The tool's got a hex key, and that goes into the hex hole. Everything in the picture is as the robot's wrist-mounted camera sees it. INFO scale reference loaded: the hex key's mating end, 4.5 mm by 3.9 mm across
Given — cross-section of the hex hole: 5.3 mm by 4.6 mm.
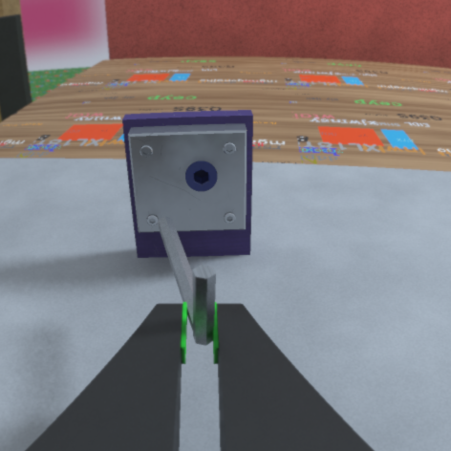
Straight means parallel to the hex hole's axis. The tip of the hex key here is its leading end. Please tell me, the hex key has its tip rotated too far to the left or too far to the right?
Too far to the left.
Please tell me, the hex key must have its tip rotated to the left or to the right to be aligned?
To the right.
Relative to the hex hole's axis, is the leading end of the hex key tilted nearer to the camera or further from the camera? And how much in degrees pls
Nearer, 1°
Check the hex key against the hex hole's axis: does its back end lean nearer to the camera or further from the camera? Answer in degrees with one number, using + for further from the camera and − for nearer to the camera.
1
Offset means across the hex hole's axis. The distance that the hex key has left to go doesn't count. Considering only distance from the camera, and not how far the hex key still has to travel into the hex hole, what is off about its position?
It is too far from the camera
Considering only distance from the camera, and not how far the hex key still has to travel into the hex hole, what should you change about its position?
Move it closer to the camera
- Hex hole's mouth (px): (201, 177)
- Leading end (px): (164, 222)
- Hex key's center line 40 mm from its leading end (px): (198, 316)
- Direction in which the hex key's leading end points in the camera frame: [-0.24, -0.48, 0.84]
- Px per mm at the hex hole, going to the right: 3.1
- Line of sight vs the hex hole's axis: 24°
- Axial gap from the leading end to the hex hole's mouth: 21.3 mm
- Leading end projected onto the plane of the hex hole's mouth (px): (169, 189)
